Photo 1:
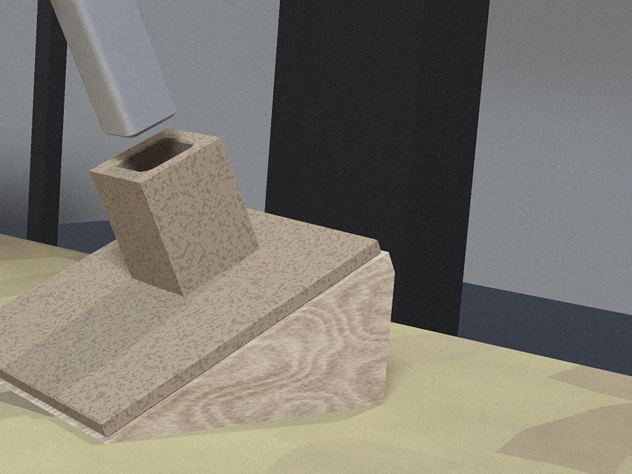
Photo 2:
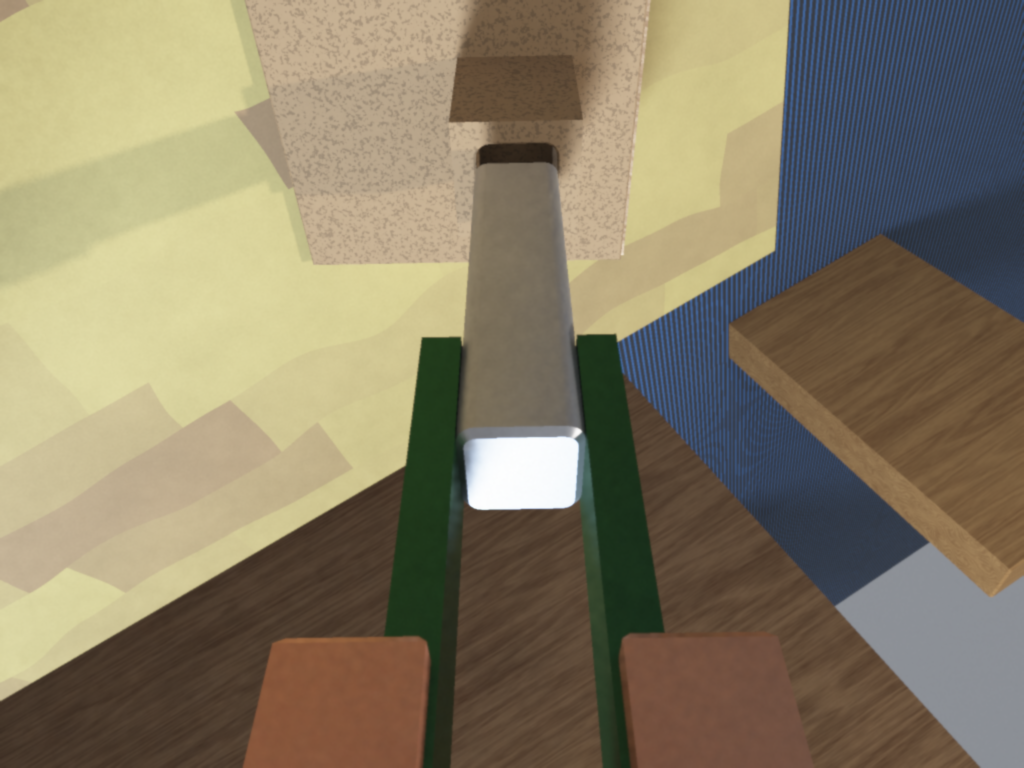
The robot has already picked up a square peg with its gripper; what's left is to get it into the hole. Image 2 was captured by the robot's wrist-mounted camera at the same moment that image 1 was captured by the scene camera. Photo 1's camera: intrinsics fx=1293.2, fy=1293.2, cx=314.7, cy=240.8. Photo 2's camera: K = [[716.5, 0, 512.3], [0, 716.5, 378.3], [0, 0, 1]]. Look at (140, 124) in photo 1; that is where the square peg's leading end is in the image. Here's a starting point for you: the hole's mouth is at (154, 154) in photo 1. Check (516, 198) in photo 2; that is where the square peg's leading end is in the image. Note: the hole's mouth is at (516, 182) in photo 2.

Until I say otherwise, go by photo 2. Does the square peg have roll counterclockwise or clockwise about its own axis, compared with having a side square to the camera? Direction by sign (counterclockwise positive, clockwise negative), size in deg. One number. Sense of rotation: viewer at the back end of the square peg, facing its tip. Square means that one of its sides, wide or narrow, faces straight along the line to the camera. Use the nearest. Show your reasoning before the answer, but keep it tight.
Across its tip, its midline runs from (481, 199) to (551, 197)
Square to the camera, that would run from (481, 199) to (551, 197)
So it's rolled about 0°
Answer: 0
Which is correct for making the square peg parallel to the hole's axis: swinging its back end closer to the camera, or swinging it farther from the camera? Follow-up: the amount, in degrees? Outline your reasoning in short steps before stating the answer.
If it were straight, the square peg would be seen about 30° from end-on
It's seen about 29° from end-on
Its back end leans 30 - 29 = 1° closer to the camera, so its tip points farther from the camera
Answer: 1 degree farther
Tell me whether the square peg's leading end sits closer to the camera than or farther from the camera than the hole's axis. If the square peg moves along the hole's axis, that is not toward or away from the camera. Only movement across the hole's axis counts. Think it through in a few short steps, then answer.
Photo 2: tip at (516, 198), hole at (516, 182)
Photo 1: tip at (140, 124), hole at (154, 154)
Let g be the gap along the axis, d the offset away from photo 2's camera, and s the offset to the right in photo 2
s ≈ -0.1 mm
In photo 2 it looks 3.8 mm out along the axis: 0.49 g + 0.87 d = 3.8
In photo 1 it looks 10.1 mm out along the axis: 0.95 g - 0.28 d + 0.14 s = 10.1
Solving: g = 10.2 mm, d = -1.4 mm
Answer: closer
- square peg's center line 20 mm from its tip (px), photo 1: (117, 65)
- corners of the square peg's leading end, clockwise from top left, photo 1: (105, 134), (148, 111), (176, 114), (132, 138)
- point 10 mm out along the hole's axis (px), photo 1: (143, 125)
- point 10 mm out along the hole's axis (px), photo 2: (517, 203)
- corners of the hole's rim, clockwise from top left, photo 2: (474, 145), (557, 143), (555, 215), (479, 217)
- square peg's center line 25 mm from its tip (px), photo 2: (517, 257)
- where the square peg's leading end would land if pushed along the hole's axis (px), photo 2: (516, 176)
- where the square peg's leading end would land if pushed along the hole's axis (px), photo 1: (151, 153)
